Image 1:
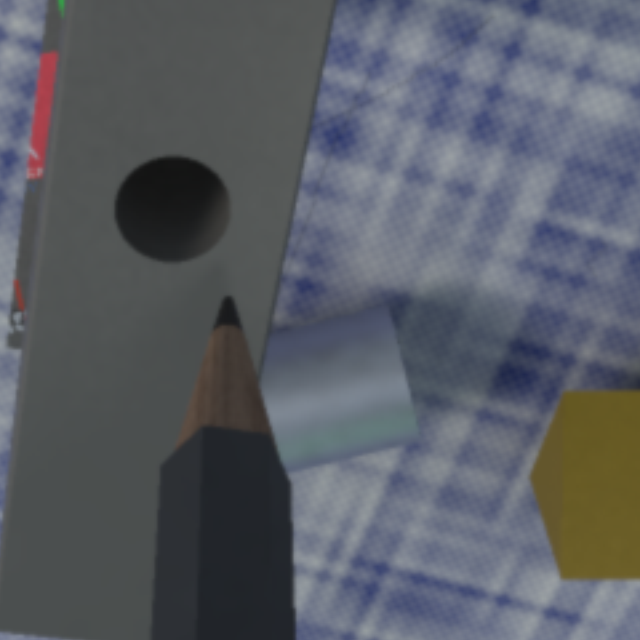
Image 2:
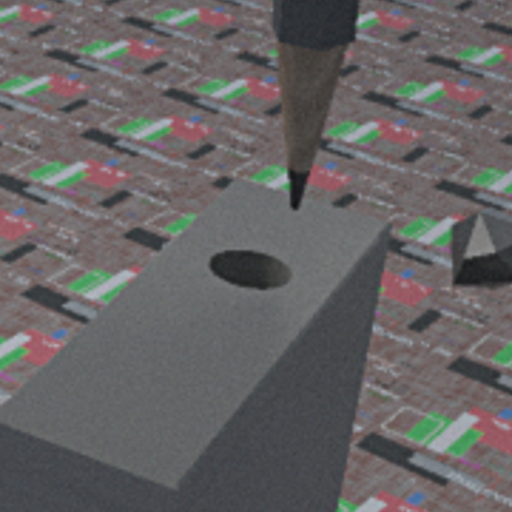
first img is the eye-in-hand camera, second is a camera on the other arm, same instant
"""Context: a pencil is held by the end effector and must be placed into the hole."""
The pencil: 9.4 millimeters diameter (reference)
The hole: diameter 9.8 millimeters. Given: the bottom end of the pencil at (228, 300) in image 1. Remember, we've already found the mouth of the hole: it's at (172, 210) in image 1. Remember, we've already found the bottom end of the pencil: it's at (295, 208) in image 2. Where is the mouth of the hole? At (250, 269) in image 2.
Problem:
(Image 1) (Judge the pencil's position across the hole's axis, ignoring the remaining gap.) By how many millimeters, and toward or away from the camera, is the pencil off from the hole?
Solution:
3.2 mm away from the camera.

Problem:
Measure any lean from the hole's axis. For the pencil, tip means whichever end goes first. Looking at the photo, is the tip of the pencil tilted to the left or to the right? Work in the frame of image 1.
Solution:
To the right.

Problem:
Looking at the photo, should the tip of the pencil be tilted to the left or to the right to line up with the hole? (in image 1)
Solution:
To the left.

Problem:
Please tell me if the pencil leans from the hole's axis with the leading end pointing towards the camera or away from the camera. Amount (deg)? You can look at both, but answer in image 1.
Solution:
Towards, 5°

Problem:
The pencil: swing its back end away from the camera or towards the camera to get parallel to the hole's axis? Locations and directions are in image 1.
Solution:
Towards

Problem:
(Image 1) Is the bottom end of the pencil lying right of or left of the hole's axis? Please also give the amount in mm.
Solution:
Right, 4.1 mm

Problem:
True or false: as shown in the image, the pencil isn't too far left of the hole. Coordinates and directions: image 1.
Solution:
True
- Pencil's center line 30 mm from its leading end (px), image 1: (225, 543)
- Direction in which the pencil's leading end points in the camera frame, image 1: [0.04, -0.61, 0.79]
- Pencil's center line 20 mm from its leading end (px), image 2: (310, 53)
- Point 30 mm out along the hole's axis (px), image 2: (286, 38)
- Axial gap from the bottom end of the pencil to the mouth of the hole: 10.7 mm
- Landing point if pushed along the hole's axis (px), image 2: (281, 288)
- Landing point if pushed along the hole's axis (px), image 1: (223, 241)
